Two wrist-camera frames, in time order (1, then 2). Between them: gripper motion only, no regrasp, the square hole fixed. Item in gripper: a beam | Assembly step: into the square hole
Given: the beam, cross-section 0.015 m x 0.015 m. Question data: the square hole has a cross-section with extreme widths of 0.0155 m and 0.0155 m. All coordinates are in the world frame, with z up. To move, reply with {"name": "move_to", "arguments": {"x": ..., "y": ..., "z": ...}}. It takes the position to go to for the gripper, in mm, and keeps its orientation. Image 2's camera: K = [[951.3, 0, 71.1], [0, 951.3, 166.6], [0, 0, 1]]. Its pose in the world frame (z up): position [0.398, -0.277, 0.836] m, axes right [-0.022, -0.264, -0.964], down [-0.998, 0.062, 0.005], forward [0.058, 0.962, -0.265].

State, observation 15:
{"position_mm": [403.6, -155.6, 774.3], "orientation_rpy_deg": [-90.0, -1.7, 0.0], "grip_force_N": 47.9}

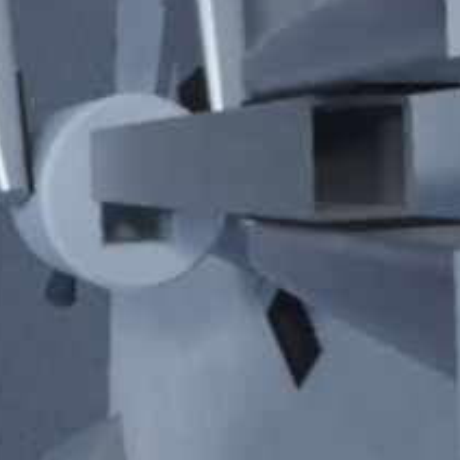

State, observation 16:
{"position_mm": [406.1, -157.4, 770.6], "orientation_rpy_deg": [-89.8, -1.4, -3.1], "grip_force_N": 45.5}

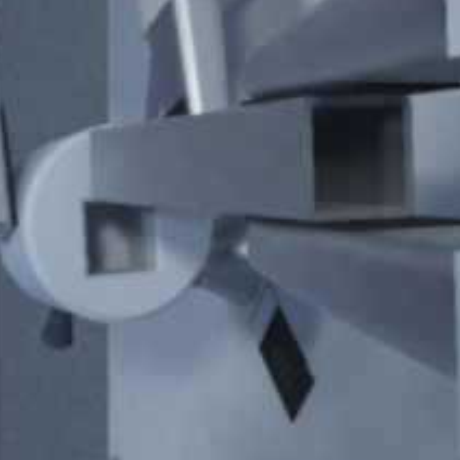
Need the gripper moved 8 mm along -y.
{"name": "move_to", "arguments": {"x": 406.1, "y": -165.4, "z": 770.6}}
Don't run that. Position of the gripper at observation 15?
[403.6, -155.6, 774.3]
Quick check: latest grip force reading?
45.5 N
